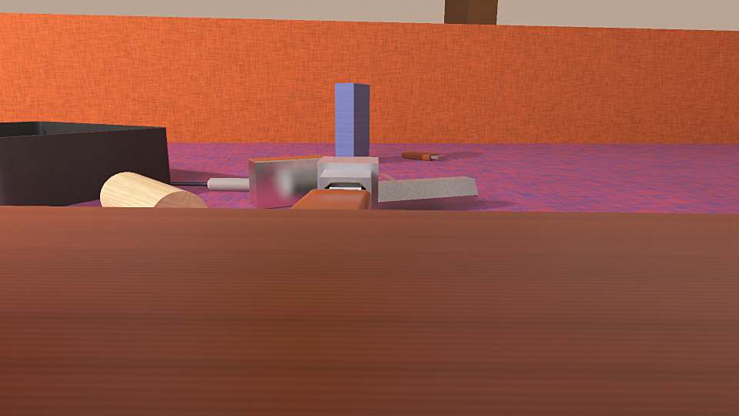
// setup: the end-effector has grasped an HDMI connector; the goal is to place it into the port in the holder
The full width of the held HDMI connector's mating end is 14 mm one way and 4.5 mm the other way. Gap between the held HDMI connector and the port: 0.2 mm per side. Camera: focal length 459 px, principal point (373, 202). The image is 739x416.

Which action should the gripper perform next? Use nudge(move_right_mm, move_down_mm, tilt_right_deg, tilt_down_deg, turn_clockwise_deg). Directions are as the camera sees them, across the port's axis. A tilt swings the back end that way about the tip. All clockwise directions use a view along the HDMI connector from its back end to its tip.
nudge(0.0, 0.0, 3, 2, 0)
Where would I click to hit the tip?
(343, 195)
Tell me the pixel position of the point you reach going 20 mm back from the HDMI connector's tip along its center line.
(335, 207)
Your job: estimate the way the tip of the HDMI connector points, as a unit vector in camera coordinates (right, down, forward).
[0.05, -0.18, 0.98]
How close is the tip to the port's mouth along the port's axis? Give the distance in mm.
Unclear when looking along the axis: roughly 3 to 20 mm. A look from the side would settle it.
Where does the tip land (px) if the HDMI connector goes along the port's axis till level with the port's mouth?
(345, 189)
